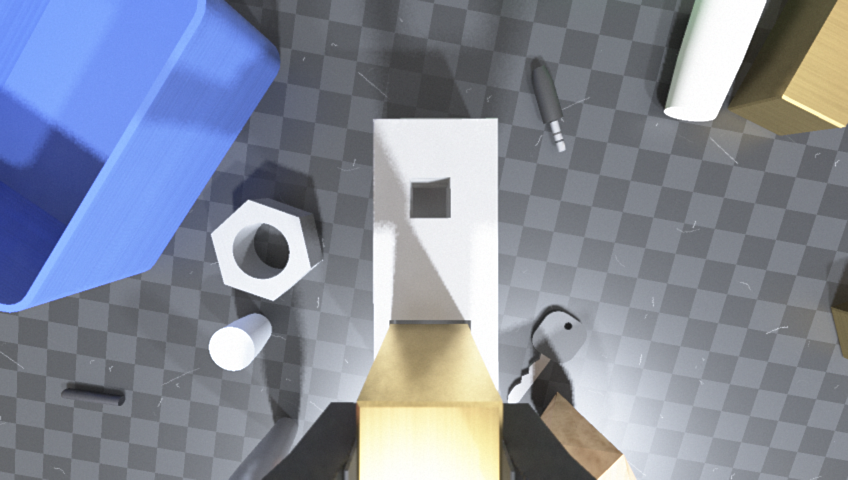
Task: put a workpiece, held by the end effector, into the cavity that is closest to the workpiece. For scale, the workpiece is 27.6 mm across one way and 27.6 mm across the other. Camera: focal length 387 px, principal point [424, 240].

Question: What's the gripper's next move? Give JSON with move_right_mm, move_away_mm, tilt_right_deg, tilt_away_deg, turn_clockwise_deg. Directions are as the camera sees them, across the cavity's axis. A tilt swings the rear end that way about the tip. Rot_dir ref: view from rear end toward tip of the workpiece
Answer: {"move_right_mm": 0.5, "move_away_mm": -0.1, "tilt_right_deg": 0, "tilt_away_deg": 0, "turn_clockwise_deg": 0}
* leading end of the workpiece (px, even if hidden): [428, 361]
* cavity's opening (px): [430, 361]
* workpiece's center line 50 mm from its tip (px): [429, 431]
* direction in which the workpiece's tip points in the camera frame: [0.01, -0.01, 1.00]
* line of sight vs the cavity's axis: 18 deg
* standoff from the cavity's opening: 0.02 cm
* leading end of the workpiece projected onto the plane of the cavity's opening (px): [428, 361]
